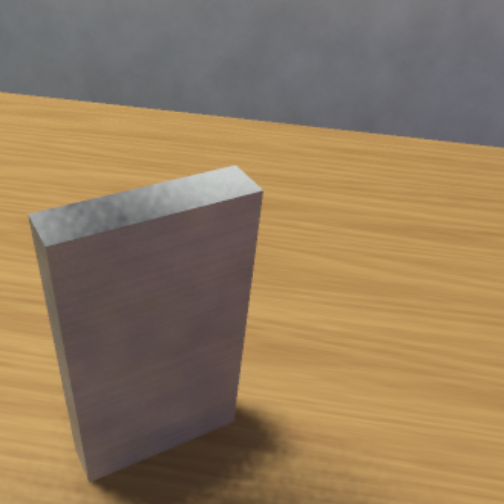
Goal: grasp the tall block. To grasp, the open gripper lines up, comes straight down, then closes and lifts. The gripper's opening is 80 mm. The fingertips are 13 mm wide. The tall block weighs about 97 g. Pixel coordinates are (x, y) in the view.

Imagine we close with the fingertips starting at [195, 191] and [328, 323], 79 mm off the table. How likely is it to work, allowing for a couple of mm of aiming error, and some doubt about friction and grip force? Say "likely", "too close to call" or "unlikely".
too close to call
